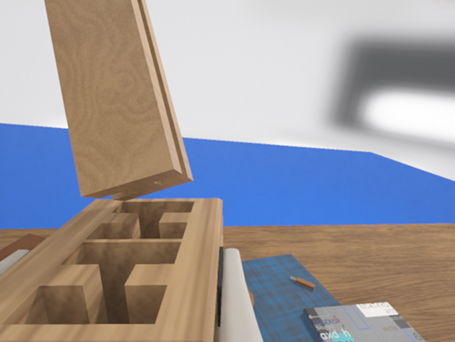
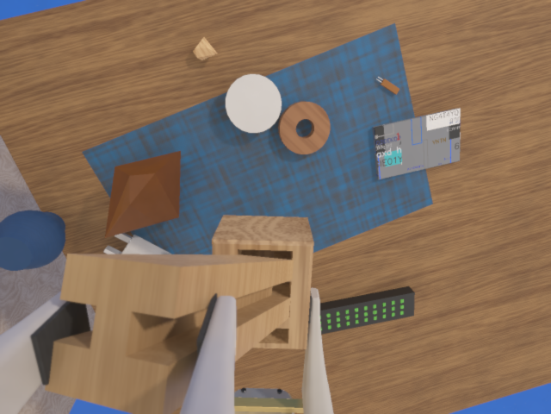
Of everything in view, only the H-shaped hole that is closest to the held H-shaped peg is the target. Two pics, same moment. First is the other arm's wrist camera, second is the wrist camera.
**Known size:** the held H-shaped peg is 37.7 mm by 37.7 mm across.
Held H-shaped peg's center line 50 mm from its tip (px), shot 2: (236, 293)
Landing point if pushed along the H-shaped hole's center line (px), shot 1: (148, 217)
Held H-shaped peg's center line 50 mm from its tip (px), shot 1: (122, 88)

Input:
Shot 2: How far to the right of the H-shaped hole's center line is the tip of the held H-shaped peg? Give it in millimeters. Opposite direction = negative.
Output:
0.2

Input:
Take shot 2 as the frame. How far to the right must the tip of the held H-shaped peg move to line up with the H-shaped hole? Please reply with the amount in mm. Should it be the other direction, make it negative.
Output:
-0.2

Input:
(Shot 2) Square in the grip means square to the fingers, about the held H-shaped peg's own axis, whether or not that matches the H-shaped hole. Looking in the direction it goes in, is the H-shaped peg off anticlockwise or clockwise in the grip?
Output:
clockwise

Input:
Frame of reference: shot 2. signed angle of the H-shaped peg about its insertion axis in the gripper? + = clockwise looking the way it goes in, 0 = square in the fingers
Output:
+4°
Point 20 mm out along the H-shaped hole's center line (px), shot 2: (263, 289)
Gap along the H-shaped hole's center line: 14.7 mm
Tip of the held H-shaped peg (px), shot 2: (264, 285)
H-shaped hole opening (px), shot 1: (148, 217)
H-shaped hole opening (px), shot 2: (264, 274)

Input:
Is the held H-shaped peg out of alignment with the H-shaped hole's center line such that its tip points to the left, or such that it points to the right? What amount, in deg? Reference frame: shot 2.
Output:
Right, 17 degrees
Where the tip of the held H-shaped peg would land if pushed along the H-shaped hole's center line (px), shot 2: (265, 274)
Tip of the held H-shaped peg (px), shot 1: (145, 187)

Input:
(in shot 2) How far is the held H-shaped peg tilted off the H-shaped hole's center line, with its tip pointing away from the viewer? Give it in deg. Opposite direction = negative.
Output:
25

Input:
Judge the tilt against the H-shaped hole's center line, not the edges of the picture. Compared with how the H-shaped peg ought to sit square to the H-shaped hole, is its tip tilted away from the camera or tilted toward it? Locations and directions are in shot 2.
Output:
Away from the camera

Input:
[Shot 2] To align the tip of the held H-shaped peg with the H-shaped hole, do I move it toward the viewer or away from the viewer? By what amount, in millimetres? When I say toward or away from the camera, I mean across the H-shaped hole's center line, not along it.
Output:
Away, 0.2 mm

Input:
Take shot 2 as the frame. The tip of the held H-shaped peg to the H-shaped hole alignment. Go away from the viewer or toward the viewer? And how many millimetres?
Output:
Away, 0.2 mm
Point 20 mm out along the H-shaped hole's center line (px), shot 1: (143, 176)
